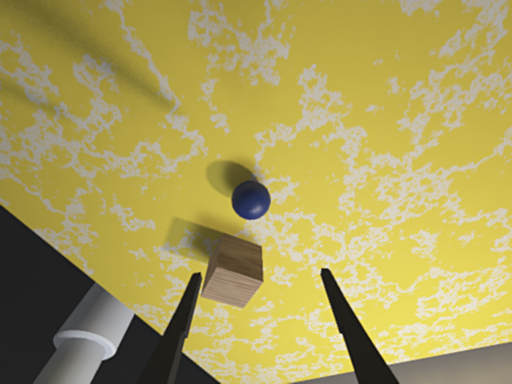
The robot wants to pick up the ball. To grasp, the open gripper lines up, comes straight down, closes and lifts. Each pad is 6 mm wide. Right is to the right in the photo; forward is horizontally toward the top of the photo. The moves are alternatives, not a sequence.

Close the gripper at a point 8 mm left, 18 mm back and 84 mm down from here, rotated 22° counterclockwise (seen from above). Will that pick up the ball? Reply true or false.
false

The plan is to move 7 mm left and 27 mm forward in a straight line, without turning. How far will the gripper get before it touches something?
All the way

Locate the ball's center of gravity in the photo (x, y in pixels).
(251, 200)

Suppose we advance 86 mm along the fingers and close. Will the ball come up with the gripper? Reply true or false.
true

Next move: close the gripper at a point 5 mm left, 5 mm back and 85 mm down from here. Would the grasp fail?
No.

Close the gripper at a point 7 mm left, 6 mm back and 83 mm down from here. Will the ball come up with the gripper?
Yes

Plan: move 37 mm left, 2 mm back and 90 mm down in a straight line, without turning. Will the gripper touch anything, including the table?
Yes.

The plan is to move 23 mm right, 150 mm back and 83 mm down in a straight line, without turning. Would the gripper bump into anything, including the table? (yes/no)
yes

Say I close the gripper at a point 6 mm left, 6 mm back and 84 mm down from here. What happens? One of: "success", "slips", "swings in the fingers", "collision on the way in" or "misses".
success

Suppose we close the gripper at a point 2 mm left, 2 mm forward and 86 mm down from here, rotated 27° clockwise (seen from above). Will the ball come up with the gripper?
Yes.

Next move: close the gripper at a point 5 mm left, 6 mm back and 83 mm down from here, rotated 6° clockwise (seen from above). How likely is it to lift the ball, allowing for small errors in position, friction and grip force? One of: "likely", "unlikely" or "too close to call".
likely
